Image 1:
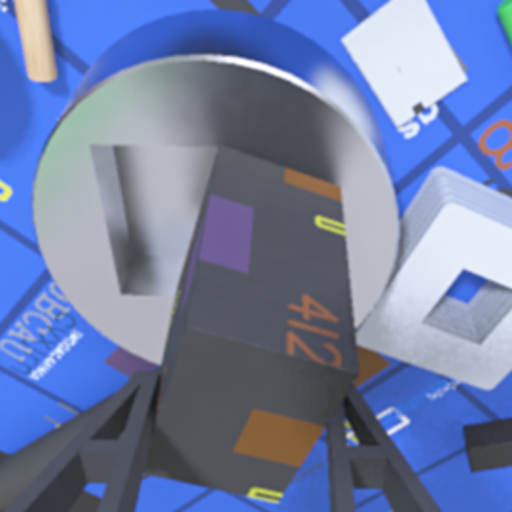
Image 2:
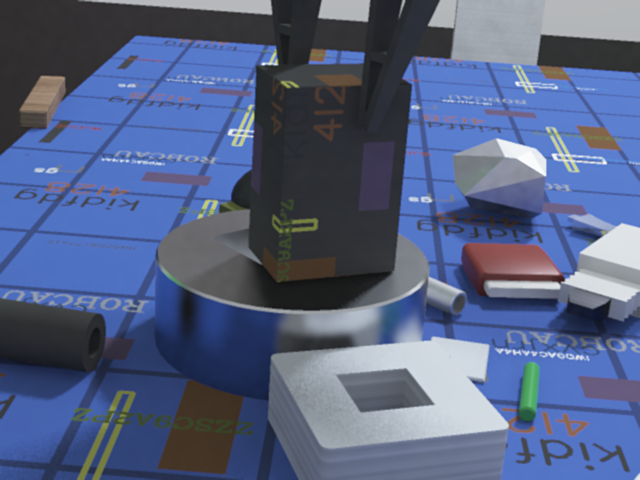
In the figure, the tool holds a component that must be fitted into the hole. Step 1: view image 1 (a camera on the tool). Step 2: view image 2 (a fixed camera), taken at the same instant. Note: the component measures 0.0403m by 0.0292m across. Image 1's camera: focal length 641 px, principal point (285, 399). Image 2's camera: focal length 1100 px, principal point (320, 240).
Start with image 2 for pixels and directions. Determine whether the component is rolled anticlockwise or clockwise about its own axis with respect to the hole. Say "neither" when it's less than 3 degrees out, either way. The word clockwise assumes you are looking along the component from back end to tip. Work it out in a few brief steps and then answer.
Across its tip, its midline runs from (262, 264) to (376, 254)
Matched to the hole, that would run from (271, 272) to (365, 247)
So it's rolled about 19° clockwise
So: clockwise
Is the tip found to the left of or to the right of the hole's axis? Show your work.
Tip at (320, 259), hole at (285, 239)
Gap along the axis ≈ 0.4 mm
Pushed straight in, it lands at (320, 260)
Its miss has a component of 35.6 px to the right
Scale that way ≈ 2.98 px/mm
Offset = 35.6 / 2.98 = 11.9 mm
So: right
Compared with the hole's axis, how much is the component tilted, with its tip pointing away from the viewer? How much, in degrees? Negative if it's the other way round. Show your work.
If it were straight, the component would be seen about 68° from end-on
It's seen about 68° from end-on
Its back end leans 68 - 68 = 0°
So: 0
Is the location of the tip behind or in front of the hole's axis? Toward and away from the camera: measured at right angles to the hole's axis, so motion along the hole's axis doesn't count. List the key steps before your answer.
Image 2: tip at (320, 259), hole at (285, 239)
Image 1: tip at (253, 238), hole at (168, 228)
Let g be the gap along the axis, d the offset away from image 2's camera, and s the offset to the right in image 2
s ≈ 12.0 mm
In image 2 it looks -5.9 mm out along the axis: 0.93 g + 0.36 d - 0.01 s = -5.9
In image 1 it looks 20.5 mm across the axis (right is positive): -0.92 d + 0.38 s = 20.5
Solving: g = 0.5 mm, d = -17.3 mm
So: in front
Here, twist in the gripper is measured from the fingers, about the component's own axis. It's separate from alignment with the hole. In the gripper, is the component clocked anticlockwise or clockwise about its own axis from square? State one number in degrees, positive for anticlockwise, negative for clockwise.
-19
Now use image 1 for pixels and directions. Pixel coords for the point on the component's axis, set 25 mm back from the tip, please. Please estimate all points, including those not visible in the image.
(249, 301)
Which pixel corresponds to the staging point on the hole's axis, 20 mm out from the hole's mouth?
(156, 277)
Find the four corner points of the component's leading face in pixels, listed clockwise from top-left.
(219, 143), (341, 186), (281, 314), (177, 284)
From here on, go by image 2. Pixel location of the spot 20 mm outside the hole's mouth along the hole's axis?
(288, 184)
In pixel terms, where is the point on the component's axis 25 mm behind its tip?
(325, 187)
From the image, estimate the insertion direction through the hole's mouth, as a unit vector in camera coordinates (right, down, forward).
[-0.06, 0.93, 0.36]
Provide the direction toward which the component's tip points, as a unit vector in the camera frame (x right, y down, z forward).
[-0.06, 0.93, 0.36]
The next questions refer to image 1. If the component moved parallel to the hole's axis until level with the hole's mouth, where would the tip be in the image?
(254, 237)
